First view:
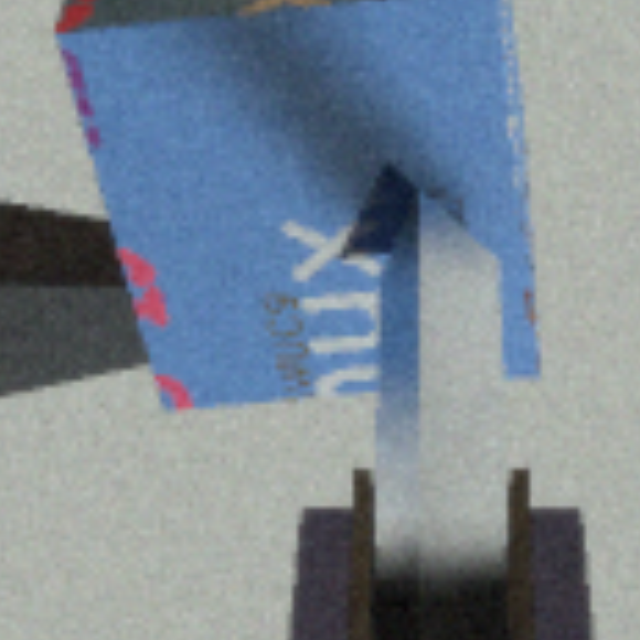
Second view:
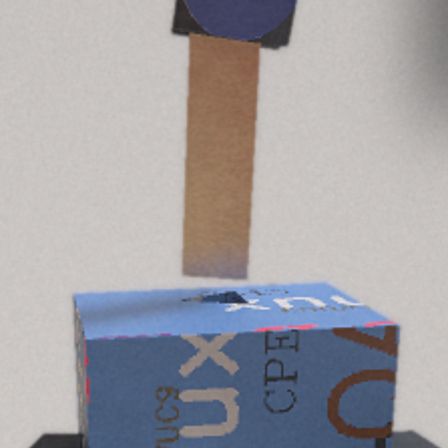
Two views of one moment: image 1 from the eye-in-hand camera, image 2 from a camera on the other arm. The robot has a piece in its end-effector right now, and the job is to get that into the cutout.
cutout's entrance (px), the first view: (397, 222)
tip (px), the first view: (432, 242)
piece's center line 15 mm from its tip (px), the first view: (433, 411)
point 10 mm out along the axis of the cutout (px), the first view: (395, 323)
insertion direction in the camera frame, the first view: [0.00, -0.64, 0.77]
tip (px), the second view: (219, 275)
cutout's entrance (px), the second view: (220, 298)
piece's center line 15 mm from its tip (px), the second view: (226, 135)
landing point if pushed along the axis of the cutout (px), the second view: (219, 295)
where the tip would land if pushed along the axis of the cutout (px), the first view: (432, 221)
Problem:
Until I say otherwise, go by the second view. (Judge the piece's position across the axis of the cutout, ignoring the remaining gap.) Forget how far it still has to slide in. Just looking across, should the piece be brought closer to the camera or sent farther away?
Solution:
closer
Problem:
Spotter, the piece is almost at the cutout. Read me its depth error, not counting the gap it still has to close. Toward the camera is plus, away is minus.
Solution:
-2 mm
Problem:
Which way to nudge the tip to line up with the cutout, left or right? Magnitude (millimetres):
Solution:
0 mm
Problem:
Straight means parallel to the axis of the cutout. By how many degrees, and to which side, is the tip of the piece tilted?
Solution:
2° to the left
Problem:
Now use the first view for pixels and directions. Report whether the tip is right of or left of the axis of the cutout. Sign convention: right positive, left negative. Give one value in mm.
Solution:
+2
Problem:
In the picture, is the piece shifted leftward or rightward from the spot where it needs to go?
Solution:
It's shifted rightward.
